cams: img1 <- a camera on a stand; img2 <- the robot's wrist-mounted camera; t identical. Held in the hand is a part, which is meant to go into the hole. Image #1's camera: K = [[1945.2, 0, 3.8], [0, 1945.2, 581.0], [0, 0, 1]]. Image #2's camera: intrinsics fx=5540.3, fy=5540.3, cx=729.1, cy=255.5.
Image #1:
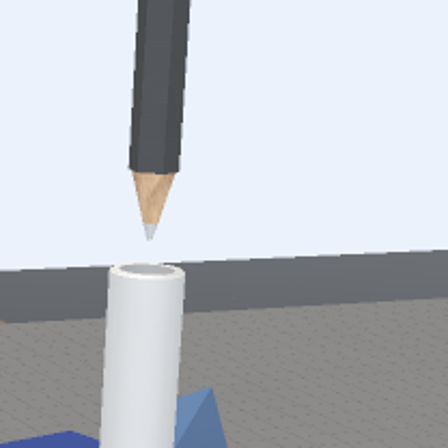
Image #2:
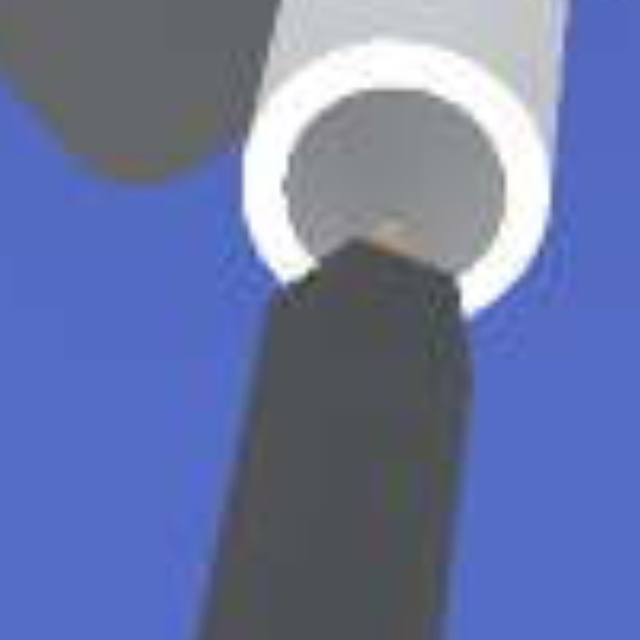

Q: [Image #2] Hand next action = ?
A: It's lined up and straight, so push it straight in.
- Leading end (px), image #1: [149, 240]
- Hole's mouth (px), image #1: [147, 269]
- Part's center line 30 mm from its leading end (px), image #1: [161, 45]
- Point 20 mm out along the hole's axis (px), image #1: [155, 142]
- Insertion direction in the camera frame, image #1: [-0.04, 0.94, 0.34]
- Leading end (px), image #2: [388, 232]
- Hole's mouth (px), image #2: [395, 191]
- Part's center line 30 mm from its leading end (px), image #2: [336, 549]
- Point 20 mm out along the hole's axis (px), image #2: [364, 384]
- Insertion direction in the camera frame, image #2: [0.00, -0.36, 0.93]
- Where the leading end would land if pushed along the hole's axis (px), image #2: [395, 190]
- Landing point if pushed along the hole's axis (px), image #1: [147, 269]
